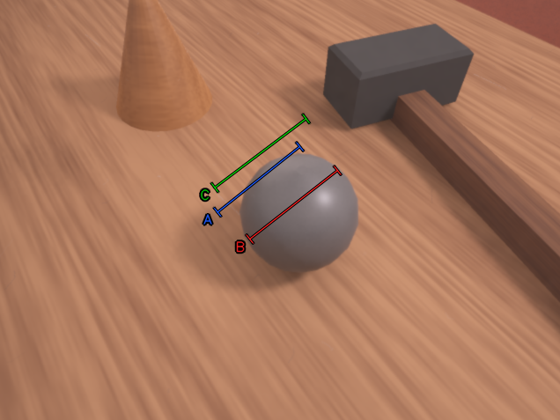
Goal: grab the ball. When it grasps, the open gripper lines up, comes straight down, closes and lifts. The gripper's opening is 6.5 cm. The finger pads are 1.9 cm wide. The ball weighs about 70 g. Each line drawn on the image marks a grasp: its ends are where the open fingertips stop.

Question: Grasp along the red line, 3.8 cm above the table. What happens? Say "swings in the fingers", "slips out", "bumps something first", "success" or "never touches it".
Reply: success
